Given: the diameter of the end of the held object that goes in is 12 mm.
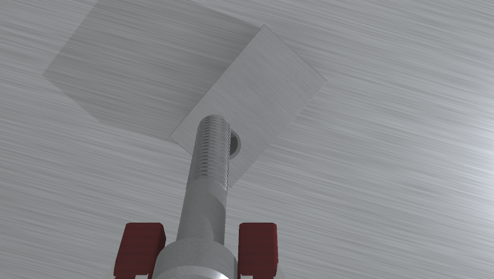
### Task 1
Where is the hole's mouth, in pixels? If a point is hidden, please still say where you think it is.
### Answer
(223, 144)
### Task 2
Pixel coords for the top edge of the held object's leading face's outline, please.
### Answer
(214, 114)
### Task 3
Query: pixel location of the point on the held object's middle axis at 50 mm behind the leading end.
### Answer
(202, 224)
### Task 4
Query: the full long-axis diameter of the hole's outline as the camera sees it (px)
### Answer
28 px
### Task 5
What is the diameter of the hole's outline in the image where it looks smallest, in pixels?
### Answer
26 px
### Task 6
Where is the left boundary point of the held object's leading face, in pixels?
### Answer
(198, 128)
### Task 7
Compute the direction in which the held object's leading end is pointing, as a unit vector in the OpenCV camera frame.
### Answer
[-0.01, -0.51, 0.86]
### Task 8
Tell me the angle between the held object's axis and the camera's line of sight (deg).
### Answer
30°
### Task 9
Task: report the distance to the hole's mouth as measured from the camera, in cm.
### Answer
19.5 cm
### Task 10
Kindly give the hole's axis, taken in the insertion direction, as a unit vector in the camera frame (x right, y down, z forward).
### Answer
[0.02, -0.21, 0.98]
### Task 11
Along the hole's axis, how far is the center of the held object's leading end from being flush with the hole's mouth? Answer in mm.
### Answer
Can't tell exactly from nearly end-on: roughly 35 to 55 mm. A look from the side would settle it.
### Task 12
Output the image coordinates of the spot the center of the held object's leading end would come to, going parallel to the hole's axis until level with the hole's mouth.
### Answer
(223, 111)
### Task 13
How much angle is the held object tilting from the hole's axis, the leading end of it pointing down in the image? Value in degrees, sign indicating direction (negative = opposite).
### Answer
-19
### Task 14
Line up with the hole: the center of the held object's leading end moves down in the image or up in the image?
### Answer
down
